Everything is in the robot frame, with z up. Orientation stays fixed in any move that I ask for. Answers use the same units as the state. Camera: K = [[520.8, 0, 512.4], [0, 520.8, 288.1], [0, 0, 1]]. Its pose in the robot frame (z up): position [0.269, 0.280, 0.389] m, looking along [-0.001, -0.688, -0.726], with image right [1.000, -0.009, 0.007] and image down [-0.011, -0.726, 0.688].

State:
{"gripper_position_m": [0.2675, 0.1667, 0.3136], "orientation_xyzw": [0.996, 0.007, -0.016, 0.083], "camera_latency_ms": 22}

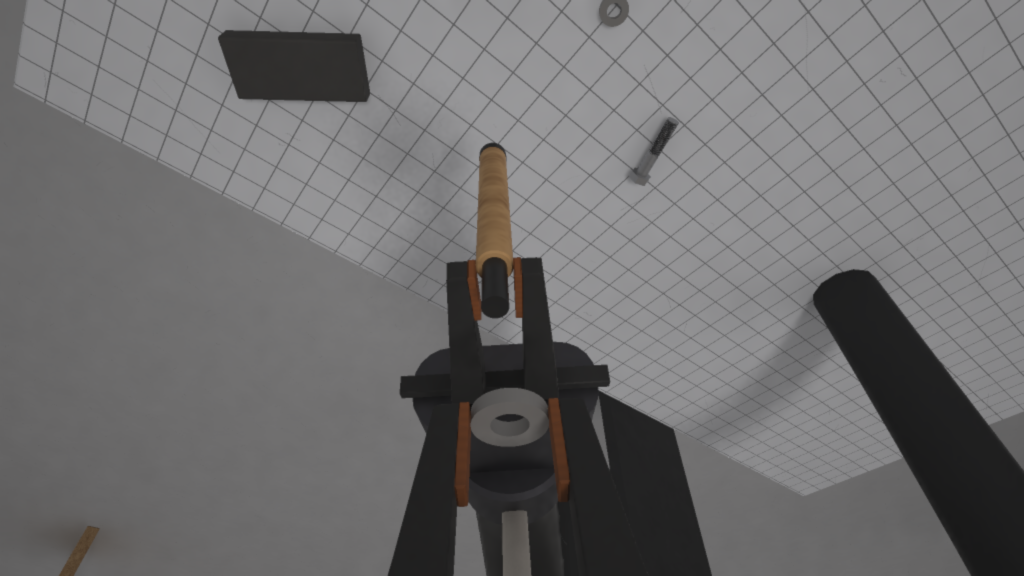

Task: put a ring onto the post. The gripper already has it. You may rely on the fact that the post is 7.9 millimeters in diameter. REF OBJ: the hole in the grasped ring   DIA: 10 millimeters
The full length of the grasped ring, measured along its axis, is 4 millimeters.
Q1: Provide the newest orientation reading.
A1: [0.996, 0.007, -0.016, 0.083]
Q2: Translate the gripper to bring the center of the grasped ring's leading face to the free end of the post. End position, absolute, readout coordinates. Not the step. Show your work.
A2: Now at [0.2675, 0.1667, 0.3136]
Move by [-0.0037, 0.0123, -0.0253]
x: 0.2675 - 0.0037 = 0.2638
y: 0.1667 + 0.0123 = 0.1790
z: 0.3136 - 0.0253 = 0.2883
Final answer: [0.2638, 0.1790, 0.2883]
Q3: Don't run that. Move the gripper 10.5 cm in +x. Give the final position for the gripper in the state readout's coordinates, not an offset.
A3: [0.3725, 0.1667, 0.3136]
